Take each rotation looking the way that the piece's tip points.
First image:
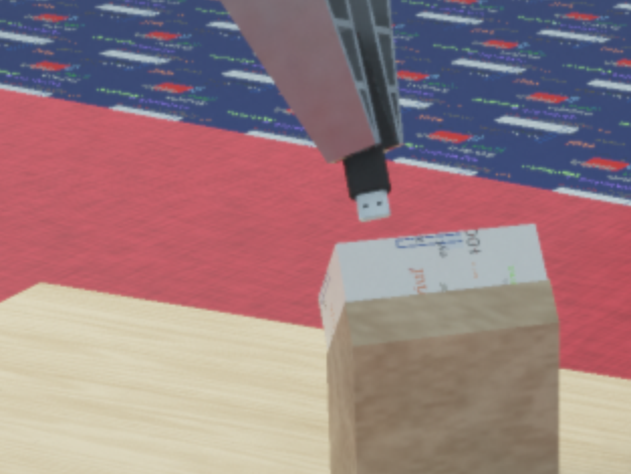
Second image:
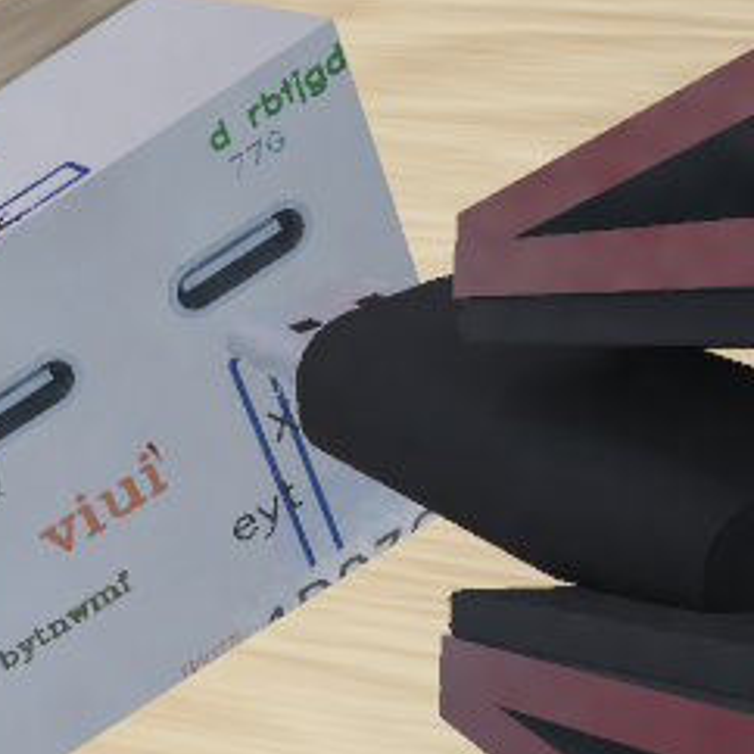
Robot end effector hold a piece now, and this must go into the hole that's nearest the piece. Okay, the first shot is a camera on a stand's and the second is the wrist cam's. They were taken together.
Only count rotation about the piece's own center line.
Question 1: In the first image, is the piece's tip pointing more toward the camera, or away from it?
toward
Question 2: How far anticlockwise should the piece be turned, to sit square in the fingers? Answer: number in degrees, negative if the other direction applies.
-22
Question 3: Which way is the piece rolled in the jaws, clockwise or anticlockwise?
anticlockwise
